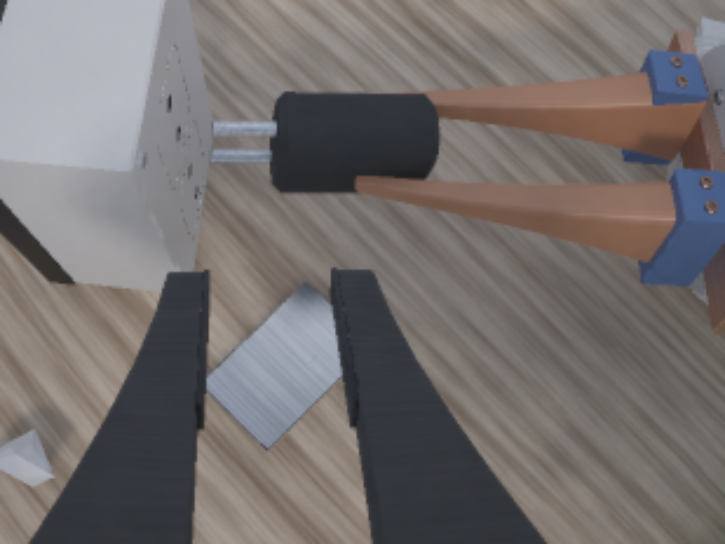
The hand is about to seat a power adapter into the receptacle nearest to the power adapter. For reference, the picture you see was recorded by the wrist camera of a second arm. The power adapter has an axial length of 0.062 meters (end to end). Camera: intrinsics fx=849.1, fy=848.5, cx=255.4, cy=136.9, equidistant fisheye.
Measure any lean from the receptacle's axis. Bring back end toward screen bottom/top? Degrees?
Toward screen bottom, 4°
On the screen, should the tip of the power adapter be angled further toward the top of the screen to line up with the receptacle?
Yes
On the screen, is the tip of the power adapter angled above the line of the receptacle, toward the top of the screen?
No
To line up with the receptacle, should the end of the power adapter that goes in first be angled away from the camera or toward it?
away
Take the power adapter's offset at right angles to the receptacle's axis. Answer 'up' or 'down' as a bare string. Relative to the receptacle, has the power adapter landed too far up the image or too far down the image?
down
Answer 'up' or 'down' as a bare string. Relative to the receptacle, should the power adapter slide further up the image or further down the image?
up
